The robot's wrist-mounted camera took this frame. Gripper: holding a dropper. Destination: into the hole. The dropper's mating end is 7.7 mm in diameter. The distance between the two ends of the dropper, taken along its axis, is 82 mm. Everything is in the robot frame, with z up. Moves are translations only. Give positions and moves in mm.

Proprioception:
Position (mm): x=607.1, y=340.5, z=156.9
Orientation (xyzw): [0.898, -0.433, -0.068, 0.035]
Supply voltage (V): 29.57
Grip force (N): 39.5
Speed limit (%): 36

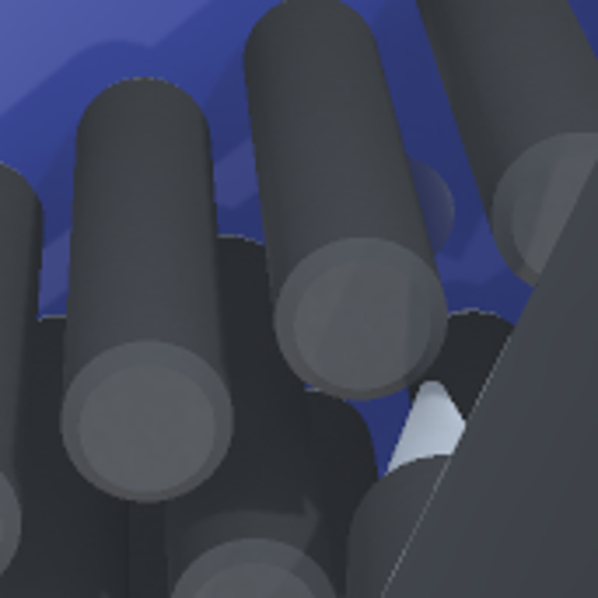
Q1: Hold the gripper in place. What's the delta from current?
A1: x=0.0, y=0.0, z=0.0
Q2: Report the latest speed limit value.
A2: 36%
